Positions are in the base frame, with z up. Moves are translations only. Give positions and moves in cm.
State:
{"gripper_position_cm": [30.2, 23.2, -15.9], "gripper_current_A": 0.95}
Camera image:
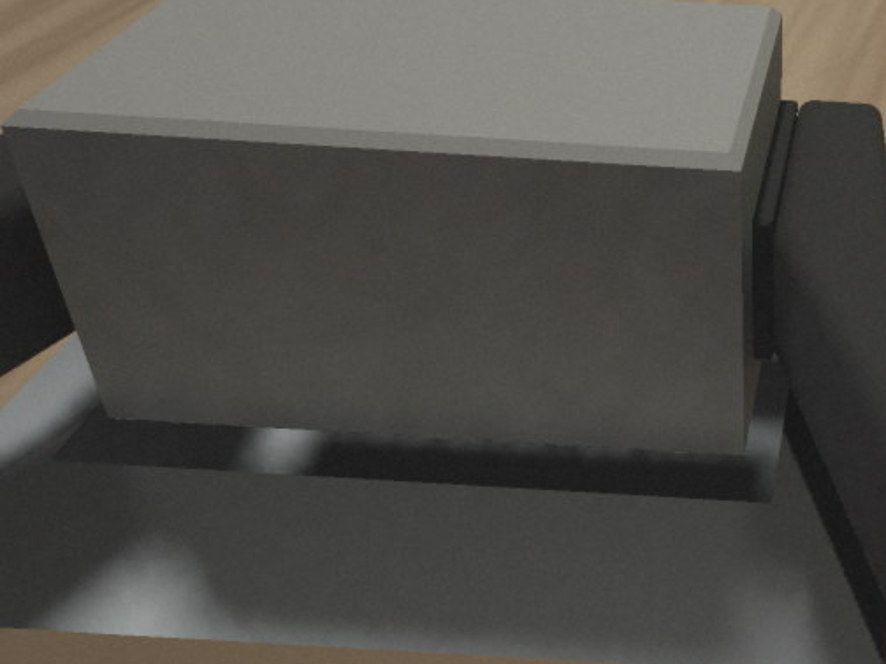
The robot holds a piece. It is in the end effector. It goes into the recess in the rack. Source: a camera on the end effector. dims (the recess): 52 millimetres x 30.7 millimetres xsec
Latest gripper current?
0.95 A
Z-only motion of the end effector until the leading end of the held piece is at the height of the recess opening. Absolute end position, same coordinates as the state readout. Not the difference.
[30.2, 23.2, -15.9]
